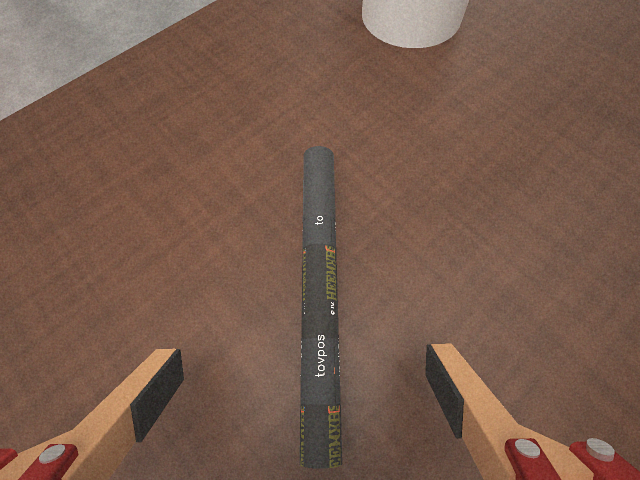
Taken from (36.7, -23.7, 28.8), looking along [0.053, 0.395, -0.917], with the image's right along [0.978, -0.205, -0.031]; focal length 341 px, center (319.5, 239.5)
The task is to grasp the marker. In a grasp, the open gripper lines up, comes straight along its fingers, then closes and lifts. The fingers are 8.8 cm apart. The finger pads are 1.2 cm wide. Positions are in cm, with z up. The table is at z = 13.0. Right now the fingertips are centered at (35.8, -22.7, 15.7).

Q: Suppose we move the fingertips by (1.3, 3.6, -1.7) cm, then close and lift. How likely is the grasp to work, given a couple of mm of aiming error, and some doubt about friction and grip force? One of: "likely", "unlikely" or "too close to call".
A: likely
